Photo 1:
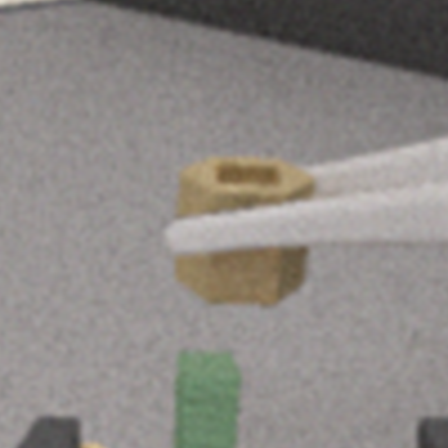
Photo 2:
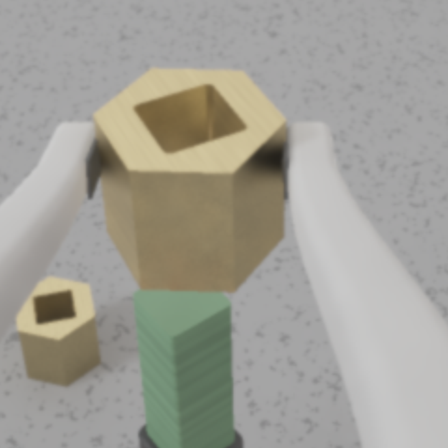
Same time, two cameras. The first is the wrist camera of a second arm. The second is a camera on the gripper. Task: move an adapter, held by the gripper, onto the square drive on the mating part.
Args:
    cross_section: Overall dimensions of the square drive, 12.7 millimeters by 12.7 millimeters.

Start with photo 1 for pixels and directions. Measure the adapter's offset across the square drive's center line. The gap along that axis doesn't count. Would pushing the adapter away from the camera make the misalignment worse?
Yes

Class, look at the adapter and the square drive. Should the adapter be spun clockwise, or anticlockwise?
anticlockwise

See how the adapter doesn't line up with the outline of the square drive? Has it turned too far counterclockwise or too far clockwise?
clockwise

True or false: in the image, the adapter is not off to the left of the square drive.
True
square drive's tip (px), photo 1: (208, 363)
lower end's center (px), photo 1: (239, 283)
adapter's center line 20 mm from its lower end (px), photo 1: (246, 191)
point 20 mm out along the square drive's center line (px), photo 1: (213, 279)
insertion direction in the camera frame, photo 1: [-0.04, 0.84, 0.54]
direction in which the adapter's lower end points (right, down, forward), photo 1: [-0.04, 0.84, 0.54]
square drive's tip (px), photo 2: (181, 298)
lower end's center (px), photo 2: (195, 236)
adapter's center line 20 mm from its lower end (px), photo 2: (190, 136)
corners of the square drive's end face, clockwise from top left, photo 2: (130, 293), (190, 261), (233, 303), (171, 338)
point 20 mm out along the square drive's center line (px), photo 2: (176, 212)
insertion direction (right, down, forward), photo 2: [0.00, 0.80, 0.60]
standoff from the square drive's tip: 19.2 mm
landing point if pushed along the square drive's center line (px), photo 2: (199, 318)
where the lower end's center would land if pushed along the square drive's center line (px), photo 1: (233, 363)
